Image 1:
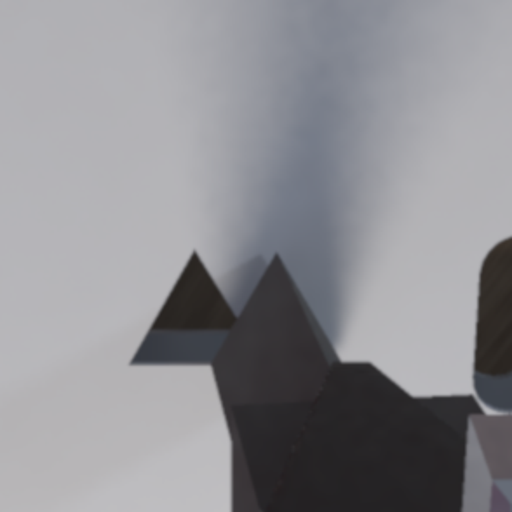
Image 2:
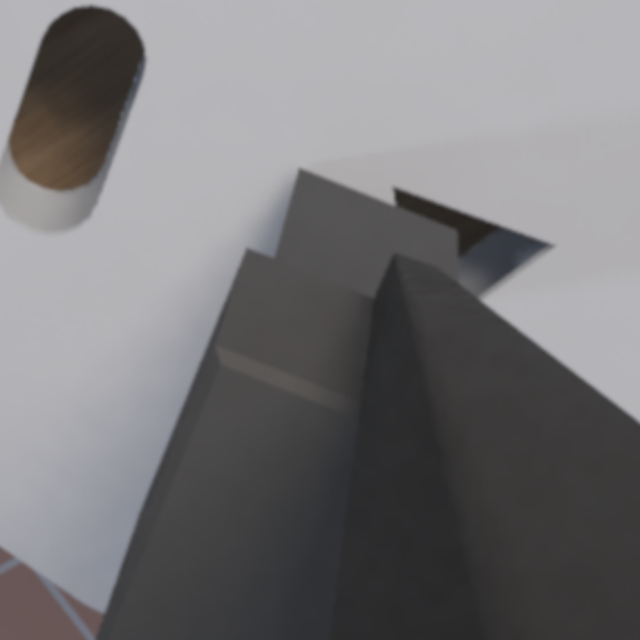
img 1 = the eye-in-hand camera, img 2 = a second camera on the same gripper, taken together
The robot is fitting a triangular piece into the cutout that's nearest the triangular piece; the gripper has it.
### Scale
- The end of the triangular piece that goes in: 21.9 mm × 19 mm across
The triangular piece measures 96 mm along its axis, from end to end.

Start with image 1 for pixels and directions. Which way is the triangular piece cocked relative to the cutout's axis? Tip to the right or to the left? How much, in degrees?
Left, 7°

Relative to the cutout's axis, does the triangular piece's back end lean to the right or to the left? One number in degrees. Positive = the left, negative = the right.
-7

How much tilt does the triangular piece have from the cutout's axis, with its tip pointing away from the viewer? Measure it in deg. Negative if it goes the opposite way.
-1

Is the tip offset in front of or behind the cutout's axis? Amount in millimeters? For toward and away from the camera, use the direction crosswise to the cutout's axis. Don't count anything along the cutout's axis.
In front, 1.7 mm

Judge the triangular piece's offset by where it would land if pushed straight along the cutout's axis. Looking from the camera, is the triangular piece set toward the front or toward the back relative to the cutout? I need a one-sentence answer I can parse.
It is set toward the front.
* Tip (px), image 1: (276, 325)
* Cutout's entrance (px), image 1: (196, 327)
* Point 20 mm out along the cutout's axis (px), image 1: (191, 369)
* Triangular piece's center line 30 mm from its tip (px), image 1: (303, 394)
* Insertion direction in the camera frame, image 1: [0.00, -0.43, 0.90]
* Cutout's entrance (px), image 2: (454, 261)
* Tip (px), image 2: (359, 242)
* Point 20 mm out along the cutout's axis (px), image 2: (473, 319)
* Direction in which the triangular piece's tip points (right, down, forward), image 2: [0.11, -0.37, 0.92]
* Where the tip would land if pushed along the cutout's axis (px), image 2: (357, 235)
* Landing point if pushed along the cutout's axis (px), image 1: (275, 320)

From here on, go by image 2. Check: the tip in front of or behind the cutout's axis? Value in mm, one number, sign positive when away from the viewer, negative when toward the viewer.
-7.0

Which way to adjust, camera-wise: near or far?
Far.

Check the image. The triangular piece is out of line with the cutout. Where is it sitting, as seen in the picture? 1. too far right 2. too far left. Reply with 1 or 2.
2

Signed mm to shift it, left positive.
-11.3 mm
